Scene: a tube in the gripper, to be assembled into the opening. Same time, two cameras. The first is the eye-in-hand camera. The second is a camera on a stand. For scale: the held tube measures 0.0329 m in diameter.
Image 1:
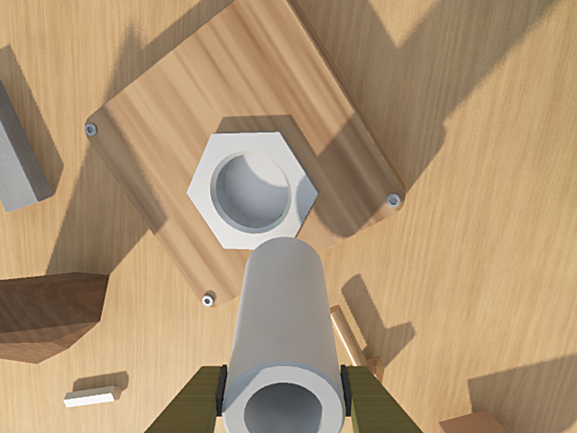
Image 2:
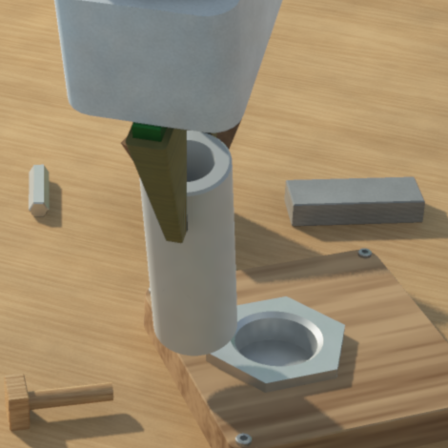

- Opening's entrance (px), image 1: (250, 193)
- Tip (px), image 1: (284, 273)
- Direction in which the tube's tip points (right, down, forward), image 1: [0.00, -0.32, 0.95]
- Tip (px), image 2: (195, 322)
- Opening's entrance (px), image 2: (276, 338)
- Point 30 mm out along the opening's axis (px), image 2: (281, 276)
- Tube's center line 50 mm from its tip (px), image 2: (190, 236)
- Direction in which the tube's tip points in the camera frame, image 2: [0.03, 0.67, 0.74]
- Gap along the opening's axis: 15.1 mm
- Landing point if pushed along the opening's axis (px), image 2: (194, 353)
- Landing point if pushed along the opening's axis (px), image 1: (293, 259)

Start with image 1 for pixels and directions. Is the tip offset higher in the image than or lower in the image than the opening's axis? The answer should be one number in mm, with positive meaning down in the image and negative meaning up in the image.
+29.1

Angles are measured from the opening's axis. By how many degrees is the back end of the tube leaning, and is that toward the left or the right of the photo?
15°, toward the right.

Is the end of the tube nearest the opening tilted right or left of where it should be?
left
